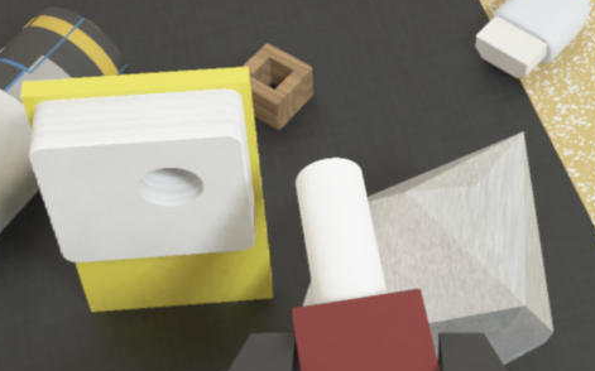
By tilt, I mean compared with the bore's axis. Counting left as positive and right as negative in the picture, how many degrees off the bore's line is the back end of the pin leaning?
-5°
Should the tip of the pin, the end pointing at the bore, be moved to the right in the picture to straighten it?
Yes
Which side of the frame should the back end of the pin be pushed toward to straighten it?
Left
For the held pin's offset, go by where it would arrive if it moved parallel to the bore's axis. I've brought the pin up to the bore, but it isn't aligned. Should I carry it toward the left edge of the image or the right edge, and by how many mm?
The left edge, 31.2 mm
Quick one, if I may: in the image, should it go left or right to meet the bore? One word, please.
left
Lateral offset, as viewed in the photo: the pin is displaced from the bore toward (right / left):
Right
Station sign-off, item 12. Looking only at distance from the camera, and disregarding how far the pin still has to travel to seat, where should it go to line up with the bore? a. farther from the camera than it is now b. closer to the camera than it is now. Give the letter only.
a
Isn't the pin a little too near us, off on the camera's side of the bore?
Yes
